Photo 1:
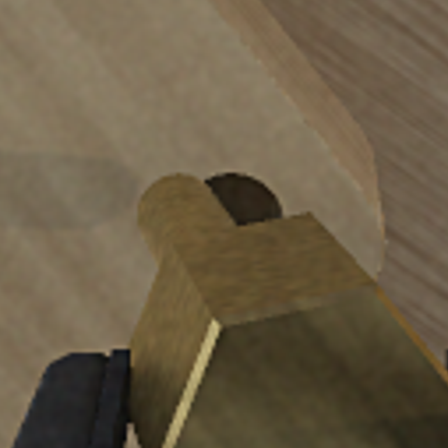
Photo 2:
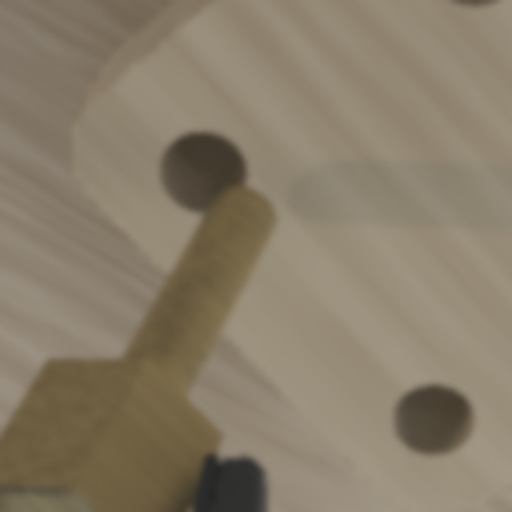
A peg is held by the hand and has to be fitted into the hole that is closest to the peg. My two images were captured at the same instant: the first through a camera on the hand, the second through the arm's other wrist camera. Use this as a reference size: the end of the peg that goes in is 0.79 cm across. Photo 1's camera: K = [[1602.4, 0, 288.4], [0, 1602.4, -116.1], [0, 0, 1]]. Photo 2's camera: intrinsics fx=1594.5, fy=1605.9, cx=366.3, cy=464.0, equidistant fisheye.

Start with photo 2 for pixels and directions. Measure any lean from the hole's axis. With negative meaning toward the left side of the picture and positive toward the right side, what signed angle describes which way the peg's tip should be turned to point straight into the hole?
-9.2°
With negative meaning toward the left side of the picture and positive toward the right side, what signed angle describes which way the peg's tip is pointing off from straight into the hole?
+9.2°
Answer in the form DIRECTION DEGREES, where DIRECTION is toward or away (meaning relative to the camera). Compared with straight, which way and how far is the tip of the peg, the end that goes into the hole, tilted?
toward 12.8
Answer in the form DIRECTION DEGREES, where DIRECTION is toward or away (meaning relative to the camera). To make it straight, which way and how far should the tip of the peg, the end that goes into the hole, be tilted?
away 12.8
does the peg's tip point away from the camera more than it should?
no
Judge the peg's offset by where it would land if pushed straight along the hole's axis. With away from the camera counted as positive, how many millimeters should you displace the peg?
-1 mm
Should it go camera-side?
Yes.
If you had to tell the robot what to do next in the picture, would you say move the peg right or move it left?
I'd say move it left.
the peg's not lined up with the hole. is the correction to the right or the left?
to the left
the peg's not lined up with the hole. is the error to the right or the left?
to the right
